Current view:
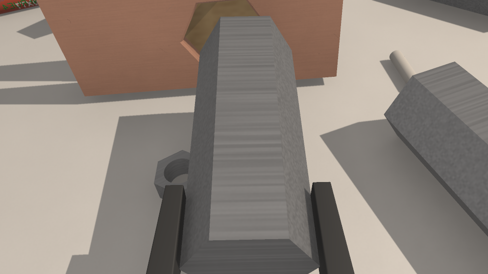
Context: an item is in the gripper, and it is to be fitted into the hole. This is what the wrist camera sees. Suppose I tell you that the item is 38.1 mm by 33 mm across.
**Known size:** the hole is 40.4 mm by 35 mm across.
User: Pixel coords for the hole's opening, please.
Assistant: (226, 38)
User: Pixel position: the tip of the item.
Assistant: (245, 51)
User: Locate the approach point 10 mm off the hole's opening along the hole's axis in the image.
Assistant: (226, 51)
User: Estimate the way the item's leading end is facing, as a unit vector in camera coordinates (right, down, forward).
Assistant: [-0.02, -0.76, 0.64]
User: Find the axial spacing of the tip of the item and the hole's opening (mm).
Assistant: 16.4 mm
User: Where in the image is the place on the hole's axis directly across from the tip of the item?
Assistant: (225, 60)
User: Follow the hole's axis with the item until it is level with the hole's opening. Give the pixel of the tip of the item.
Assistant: (245, 29)
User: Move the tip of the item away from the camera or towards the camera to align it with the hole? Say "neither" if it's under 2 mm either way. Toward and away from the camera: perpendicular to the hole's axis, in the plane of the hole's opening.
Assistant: Away
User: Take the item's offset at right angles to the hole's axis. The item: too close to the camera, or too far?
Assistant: Too close
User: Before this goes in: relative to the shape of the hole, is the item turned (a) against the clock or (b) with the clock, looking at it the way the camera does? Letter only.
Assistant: b
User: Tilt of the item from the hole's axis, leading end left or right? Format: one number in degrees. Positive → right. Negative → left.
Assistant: 0.0
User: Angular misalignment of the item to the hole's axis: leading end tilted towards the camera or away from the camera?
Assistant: Towards
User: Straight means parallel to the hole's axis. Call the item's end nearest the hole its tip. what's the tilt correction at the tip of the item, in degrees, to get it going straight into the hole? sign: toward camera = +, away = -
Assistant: -2.7°
